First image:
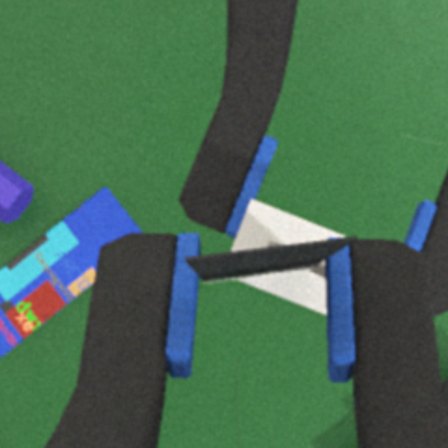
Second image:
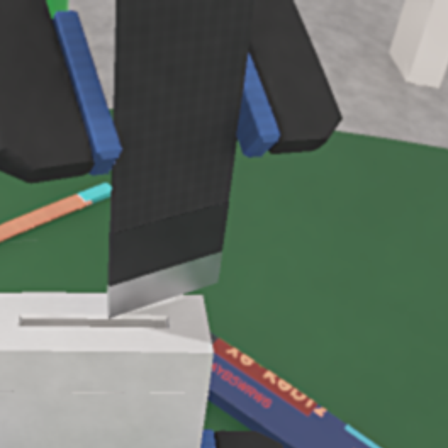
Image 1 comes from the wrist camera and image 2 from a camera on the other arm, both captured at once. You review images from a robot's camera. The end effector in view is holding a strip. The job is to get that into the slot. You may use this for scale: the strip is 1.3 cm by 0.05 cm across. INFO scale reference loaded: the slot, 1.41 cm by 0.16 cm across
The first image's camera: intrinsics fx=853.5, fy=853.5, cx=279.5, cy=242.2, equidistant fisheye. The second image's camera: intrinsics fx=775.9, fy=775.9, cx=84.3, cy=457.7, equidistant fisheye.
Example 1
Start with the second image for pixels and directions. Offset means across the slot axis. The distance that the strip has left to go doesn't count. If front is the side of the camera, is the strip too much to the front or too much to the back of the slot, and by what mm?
Too much to the back, 3.8 mm.
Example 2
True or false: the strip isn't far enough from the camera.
False
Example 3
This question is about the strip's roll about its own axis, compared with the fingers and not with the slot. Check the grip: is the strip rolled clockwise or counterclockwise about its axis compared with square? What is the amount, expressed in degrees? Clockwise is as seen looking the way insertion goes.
counterclockwise, 9°
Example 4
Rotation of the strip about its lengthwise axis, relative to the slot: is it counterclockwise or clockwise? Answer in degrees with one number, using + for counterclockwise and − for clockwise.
29
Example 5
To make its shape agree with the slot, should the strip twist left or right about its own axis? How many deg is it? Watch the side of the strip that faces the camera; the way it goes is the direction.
left, 29°
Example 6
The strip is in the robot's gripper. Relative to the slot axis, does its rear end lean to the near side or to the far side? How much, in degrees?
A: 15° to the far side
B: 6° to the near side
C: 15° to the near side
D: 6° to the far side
B
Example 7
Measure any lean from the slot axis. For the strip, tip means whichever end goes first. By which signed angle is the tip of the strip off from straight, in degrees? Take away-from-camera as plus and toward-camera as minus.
+6°
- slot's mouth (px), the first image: (321,269)
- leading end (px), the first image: (257,274)
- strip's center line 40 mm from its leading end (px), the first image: (271,249)
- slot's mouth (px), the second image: (93,320)
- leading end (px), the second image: (164,298)
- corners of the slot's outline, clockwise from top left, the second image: (22,315), (165,317), (166,326), (20,325)
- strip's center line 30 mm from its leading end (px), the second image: (188,11)
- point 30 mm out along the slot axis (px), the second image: (95,13)
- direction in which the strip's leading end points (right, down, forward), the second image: [0.00, 0.63, 0.78]
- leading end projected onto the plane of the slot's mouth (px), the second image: (163,302)
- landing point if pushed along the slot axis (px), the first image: (257,274)
